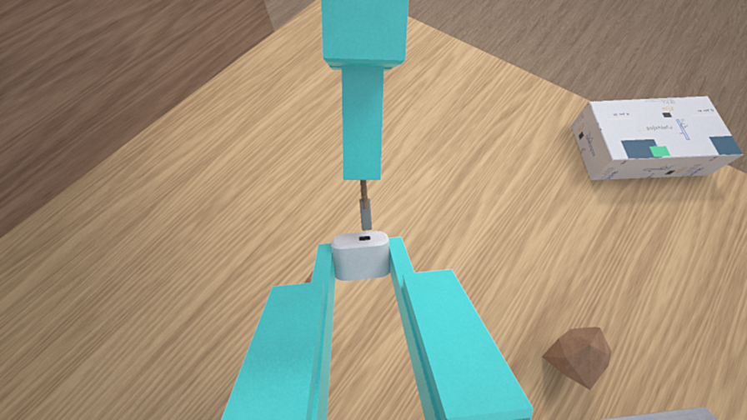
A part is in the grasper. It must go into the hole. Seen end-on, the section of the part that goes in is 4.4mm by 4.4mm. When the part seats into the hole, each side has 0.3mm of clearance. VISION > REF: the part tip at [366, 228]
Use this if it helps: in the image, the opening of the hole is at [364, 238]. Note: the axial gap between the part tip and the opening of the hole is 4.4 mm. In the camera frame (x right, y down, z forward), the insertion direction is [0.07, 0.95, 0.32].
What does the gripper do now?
Move the part 1.2 mm left. Then push it straight in.
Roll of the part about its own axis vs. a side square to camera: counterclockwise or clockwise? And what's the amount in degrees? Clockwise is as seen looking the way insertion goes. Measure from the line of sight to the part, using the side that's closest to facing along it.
Hard to tell from this view: somewhere between 32° clockwise and 13° counterclockwise. I'd look again from closer, or from another side.
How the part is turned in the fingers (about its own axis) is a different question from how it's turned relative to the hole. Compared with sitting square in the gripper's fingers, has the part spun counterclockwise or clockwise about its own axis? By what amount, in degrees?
Hard to tell from this view: probably between 20° clockwise and 26° counterclockwise. A closer look or another angle would help.
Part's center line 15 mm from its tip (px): [364, 194]
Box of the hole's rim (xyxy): [358, 235, 370, 241]
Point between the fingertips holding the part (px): [360, 173]
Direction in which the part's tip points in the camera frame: [0.07, 0.95, 0.31]
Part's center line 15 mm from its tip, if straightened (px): [364, 194]
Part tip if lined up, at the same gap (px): [363, 228]
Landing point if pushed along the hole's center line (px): [367, 238]
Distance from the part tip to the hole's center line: 1.2 mm
